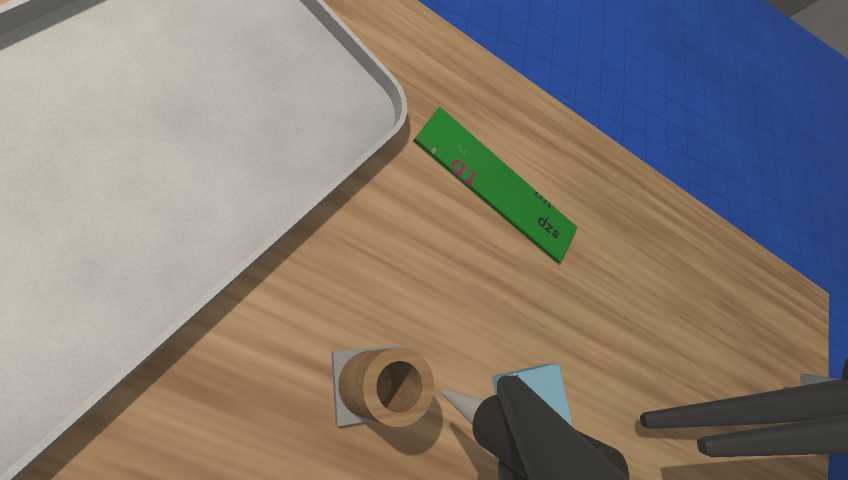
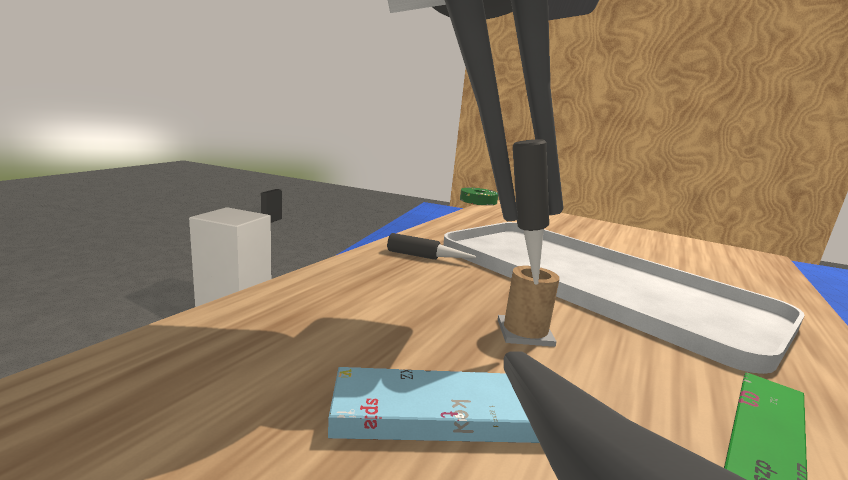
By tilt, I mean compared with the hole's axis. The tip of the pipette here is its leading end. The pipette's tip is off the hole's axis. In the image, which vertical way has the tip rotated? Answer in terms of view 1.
Up

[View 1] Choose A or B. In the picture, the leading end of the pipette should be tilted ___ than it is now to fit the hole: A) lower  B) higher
A

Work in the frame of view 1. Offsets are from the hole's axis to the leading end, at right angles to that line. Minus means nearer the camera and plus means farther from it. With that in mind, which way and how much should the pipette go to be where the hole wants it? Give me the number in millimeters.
-16.2 mm

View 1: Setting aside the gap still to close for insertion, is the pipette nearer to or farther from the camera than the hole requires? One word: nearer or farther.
farther

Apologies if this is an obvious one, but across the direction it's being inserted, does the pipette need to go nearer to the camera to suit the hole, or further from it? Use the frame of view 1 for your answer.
nearer

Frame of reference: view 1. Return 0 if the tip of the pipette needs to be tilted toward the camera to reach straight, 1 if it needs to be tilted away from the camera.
1
